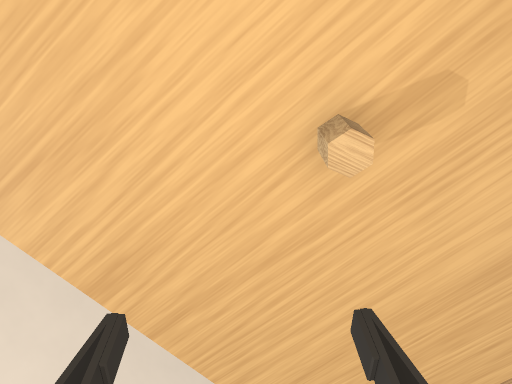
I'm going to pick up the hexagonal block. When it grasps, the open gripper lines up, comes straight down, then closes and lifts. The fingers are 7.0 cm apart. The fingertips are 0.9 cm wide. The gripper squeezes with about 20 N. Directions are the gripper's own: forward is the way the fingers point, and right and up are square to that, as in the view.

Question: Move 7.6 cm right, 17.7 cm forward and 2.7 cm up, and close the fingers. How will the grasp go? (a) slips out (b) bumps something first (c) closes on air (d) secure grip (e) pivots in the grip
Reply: c

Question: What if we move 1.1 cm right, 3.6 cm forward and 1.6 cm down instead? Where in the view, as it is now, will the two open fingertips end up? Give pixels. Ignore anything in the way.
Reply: (183, 285) and (349, 282)

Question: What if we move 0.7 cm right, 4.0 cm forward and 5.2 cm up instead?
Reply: (159, 123) and (359, 124)

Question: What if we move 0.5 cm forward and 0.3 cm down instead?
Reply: (133, 319) and (345, 315)
